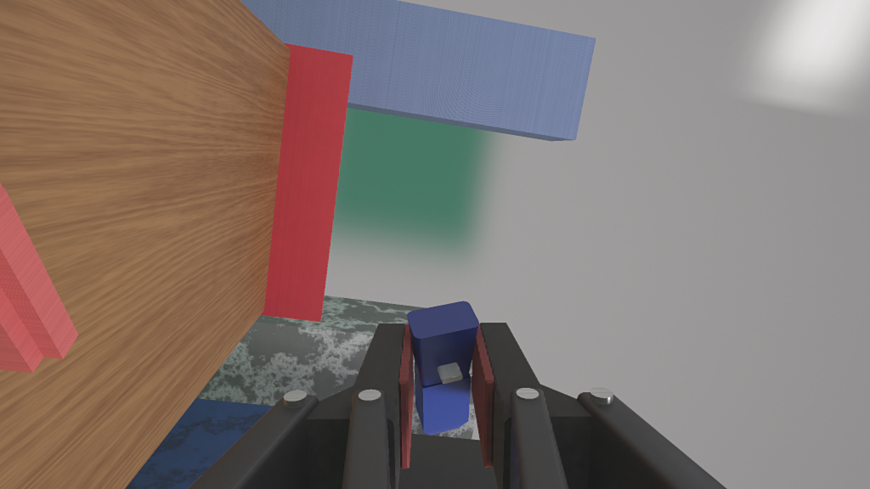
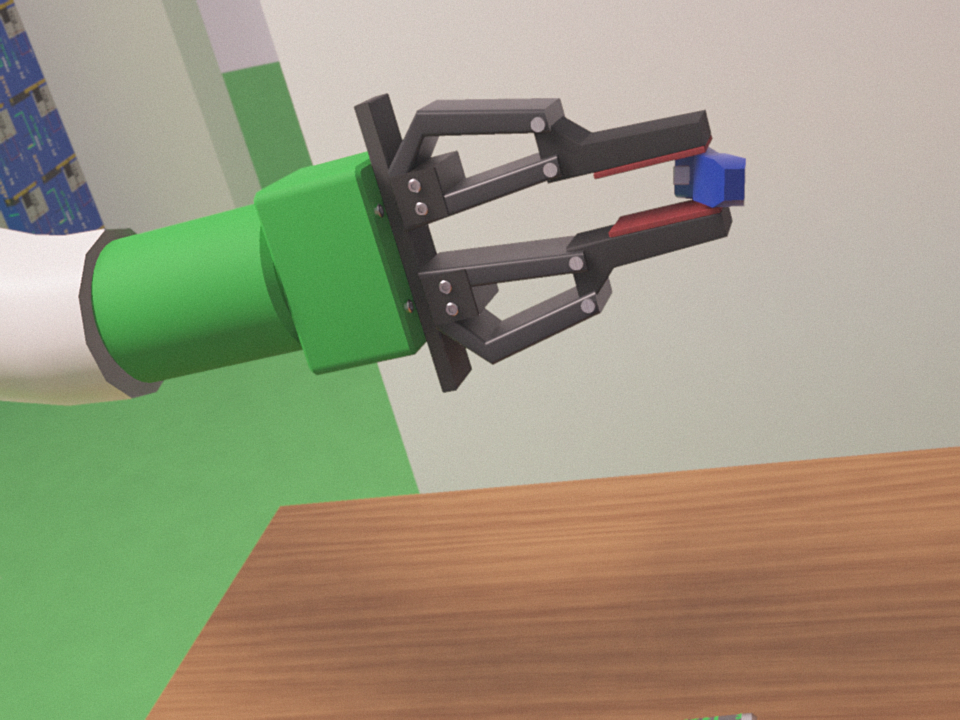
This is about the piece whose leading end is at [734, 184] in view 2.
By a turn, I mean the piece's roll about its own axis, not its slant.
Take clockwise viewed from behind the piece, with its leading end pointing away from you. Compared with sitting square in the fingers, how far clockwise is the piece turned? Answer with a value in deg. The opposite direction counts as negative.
-15
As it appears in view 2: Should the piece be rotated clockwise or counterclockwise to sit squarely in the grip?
counterclockwise
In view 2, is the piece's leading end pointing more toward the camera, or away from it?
toward
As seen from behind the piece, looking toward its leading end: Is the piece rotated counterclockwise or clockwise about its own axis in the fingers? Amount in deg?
counterclockwise, 15°
